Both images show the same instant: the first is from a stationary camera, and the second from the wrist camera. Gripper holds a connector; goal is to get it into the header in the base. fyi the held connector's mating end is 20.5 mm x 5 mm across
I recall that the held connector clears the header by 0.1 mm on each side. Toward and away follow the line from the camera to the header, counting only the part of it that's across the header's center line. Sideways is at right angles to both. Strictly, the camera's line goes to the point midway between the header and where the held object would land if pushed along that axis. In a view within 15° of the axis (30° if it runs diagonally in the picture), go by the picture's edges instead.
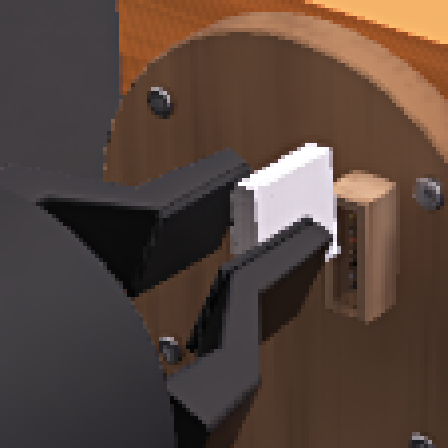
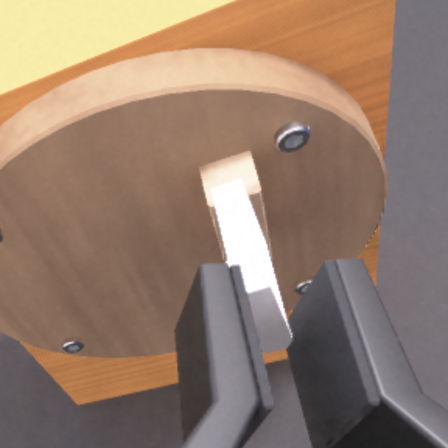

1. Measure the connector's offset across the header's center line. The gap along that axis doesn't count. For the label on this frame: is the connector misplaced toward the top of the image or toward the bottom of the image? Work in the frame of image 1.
Top
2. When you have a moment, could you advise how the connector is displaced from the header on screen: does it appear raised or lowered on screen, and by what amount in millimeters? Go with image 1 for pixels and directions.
Raised, 11.3 mm
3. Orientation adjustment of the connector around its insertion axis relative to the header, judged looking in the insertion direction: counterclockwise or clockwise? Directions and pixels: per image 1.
clockwise
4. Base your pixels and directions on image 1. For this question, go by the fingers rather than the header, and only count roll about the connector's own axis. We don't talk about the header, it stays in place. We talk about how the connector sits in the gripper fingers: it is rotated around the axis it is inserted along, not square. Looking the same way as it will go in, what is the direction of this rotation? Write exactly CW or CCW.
CCW
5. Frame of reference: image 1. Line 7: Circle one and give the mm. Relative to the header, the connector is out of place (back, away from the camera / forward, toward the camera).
Forward, toward the camera, 10.2 mm
